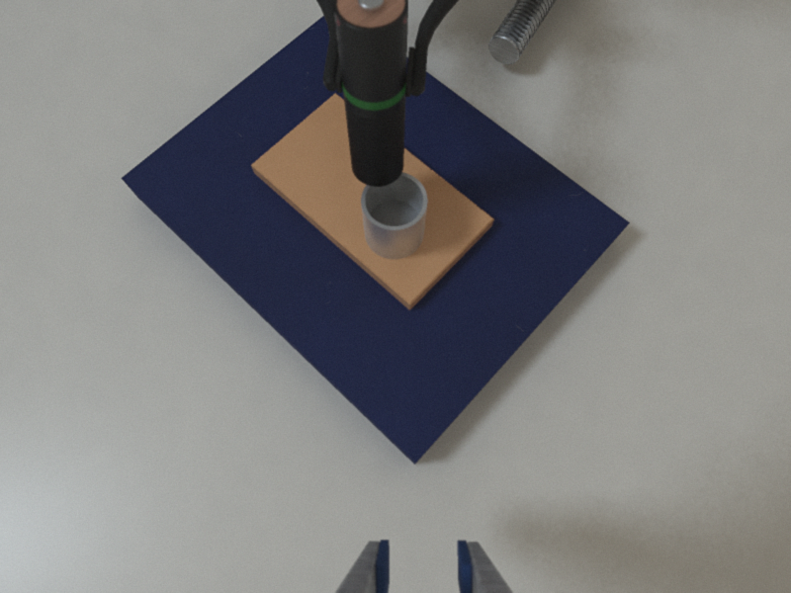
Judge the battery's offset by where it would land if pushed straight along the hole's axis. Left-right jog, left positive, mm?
-5.5 mm
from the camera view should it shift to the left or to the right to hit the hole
to the right
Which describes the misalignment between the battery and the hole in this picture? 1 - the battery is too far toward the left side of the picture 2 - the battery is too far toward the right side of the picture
1
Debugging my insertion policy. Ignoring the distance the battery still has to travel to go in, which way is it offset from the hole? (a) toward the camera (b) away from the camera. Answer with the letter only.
b
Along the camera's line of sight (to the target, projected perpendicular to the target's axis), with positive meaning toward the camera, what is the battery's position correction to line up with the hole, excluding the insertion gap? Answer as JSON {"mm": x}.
{"mm": 12.4}
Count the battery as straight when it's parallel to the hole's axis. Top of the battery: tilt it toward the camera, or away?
Toward
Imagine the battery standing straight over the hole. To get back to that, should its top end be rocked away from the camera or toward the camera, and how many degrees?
Toward the camera, 4.0 degrees.
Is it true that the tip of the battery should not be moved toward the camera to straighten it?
Yes
